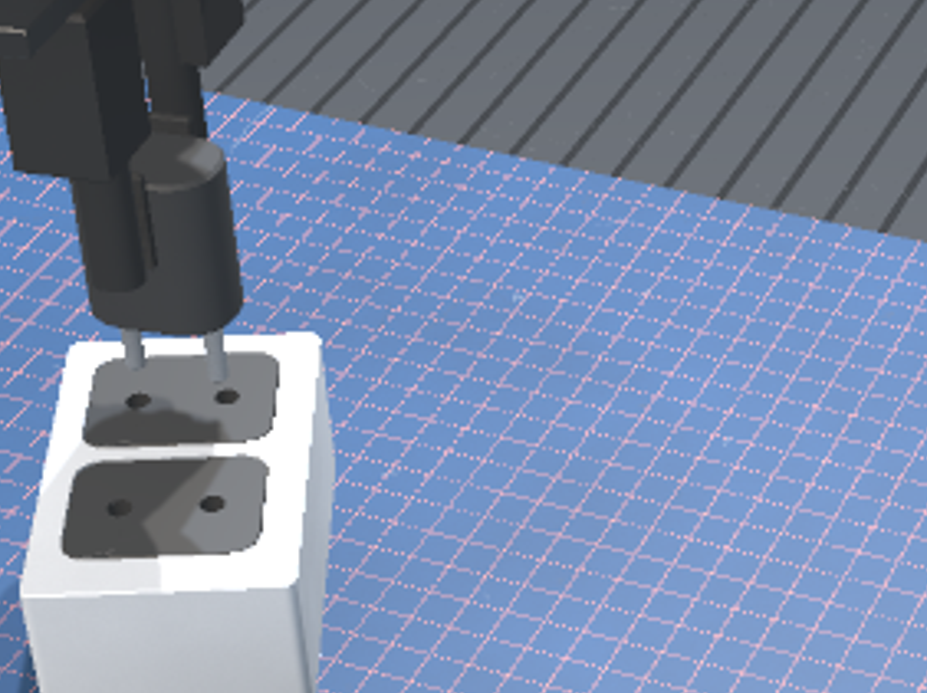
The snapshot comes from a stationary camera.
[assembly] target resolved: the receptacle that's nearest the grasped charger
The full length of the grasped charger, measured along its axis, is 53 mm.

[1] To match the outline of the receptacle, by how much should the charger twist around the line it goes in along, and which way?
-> Anticlockwise, 18°.

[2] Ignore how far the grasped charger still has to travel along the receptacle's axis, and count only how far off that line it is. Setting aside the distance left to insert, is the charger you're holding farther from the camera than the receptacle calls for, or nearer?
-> Nearer

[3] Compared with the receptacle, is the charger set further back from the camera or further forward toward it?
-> Further forward

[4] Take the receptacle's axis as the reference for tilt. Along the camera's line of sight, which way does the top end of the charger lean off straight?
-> Away from the camera

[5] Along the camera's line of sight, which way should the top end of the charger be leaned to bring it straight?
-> Toward the camera

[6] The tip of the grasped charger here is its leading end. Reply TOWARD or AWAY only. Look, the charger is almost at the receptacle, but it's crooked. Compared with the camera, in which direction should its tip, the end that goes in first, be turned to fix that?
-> AWAY
